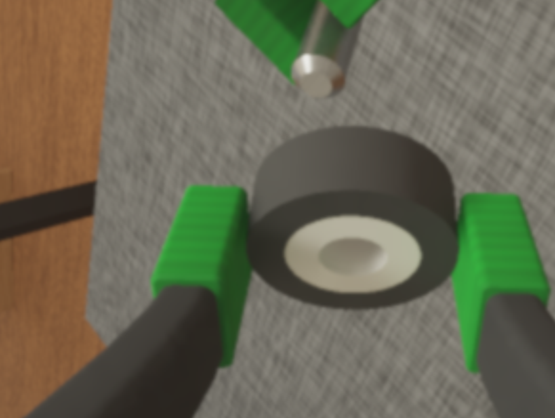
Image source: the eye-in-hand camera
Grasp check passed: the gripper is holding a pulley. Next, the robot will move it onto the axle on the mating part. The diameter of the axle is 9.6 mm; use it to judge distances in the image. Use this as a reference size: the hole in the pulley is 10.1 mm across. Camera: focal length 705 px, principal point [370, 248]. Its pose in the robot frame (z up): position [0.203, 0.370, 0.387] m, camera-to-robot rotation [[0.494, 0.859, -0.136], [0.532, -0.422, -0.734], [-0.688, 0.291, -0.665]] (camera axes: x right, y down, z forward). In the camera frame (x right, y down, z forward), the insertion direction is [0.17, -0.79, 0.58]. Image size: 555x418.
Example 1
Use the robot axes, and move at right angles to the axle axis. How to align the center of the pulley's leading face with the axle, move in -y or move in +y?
-y
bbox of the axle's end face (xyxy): [299, 71, 331, 97]
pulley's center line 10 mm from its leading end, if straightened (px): [341, 243]
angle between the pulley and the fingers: 19.5 degrees
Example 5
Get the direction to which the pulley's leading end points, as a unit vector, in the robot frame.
[-0.78, -0.07, -0.62]
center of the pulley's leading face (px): [354, 192]
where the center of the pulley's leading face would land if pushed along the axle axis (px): [377, 100]
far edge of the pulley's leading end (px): [335, 247]
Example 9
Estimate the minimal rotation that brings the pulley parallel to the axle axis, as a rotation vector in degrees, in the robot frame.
[3, -9, -3]
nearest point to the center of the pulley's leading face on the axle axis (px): [285, 175]
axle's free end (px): [315, 84]
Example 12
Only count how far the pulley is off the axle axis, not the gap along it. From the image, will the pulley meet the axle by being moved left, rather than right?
Yes
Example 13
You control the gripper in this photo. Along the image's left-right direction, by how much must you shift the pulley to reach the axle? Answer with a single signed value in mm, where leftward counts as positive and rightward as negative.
+11 mm
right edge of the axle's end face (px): [331, 89]
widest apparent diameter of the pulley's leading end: 200 px
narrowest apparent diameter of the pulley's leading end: 127 px
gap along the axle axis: 21 mm
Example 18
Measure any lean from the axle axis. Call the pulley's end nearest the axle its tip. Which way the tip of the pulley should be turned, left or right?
It should be turned to the right.
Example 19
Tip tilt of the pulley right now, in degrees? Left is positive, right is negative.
+9.7°
